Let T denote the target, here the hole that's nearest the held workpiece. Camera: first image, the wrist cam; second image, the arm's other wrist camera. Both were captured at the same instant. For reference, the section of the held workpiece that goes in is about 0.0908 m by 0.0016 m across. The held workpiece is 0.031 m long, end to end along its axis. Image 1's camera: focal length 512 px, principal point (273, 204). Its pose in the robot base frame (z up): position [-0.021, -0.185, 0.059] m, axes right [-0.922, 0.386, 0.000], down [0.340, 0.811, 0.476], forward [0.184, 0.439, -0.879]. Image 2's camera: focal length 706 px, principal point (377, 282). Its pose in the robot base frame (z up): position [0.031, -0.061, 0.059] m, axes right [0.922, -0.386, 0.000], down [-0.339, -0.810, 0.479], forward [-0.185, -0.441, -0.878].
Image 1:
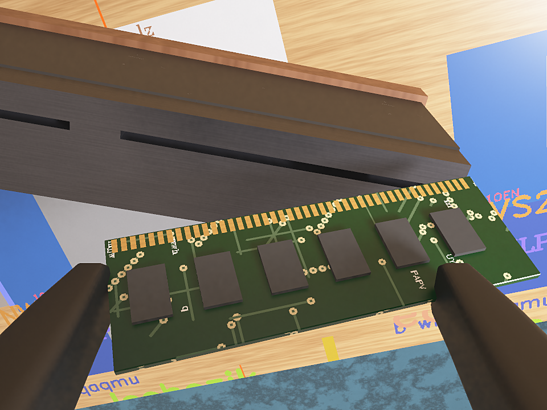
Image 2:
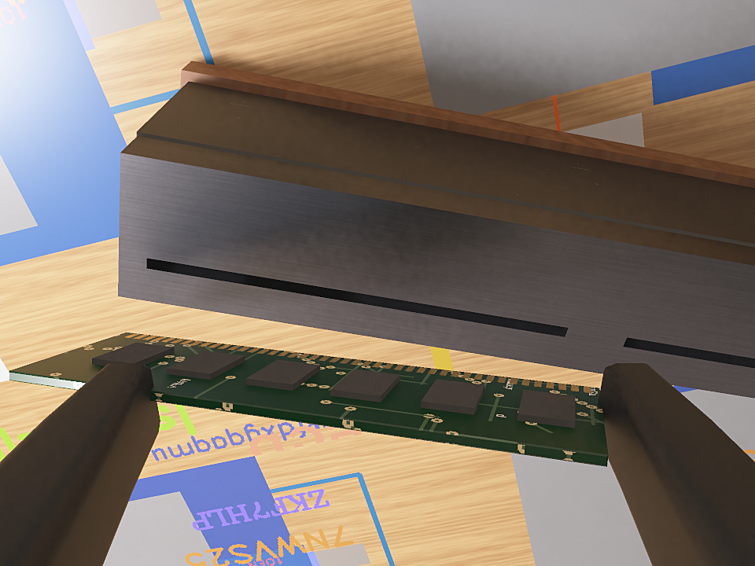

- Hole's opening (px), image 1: (285, 163)
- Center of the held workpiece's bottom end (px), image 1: (300, 207)
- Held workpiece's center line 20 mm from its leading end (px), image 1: (328, 275)
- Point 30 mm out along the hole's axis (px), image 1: (287, 216)
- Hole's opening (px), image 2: (362, 298)
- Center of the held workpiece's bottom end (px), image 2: (341, 361)
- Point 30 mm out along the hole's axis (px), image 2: (359, 382)
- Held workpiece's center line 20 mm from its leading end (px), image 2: (302, 391)
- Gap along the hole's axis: 24.4 mm
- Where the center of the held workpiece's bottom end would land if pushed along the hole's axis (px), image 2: (346, 295)
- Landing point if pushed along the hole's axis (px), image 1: (296, 165)
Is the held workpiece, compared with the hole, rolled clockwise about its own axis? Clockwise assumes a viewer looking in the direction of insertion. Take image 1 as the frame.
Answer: No
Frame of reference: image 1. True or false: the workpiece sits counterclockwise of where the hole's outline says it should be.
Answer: True.
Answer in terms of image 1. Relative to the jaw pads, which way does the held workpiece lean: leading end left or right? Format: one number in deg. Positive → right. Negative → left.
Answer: -15
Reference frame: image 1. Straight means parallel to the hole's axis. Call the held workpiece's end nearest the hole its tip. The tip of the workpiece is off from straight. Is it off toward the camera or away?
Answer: toward
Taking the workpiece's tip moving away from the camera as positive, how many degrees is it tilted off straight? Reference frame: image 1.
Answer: -22°
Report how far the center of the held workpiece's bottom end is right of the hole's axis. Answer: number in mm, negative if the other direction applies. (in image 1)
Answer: 3.2
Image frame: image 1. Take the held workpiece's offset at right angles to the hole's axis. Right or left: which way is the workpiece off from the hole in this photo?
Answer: It's off to the right.
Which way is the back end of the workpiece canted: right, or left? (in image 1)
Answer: It's canted right.
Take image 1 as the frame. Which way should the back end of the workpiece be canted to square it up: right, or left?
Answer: It should be canted left.
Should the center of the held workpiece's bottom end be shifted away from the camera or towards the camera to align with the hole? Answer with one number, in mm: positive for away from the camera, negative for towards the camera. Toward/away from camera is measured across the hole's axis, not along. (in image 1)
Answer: -1.0
